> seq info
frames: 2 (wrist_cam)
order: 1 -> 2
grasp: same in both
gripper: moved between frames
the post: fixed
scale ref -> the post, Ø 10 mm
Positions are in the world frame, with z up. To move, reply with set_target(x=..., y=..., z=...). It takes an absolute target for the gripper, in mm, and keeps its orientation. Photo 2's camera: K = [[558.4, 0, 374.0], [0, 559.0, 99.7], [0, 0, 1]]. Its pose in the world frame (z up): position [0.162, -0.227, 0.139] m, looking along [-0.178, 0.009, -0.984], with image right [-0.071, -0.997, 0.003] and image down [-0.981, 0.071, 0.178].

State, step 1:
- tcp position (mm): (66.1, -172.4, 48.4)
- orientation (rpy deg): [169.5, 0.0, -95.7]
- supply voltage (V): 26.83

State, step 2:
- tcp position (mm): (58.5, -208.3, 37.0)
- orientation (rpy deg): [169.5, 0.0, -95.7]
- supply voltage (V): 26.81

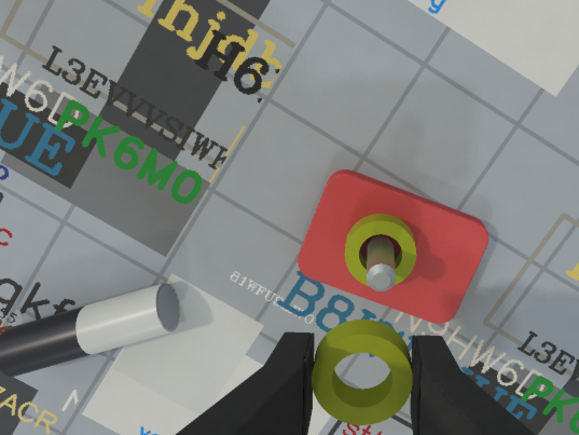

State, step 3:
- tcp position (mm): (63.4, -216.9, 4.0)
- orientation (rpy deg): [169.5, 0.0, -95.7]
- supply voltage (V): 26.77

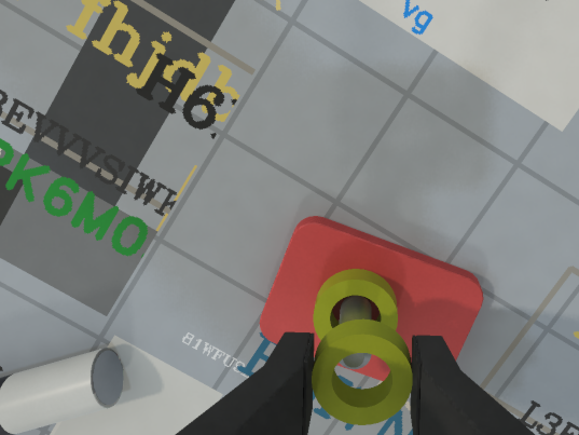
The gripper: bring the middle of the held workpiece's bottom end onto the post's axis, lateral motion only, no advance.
set_target(x=63.5, y=-214.3, z=4.0)
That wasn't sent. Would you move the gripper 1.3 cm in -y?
set_target(x=63.4, y=-229.9, z=4.0)
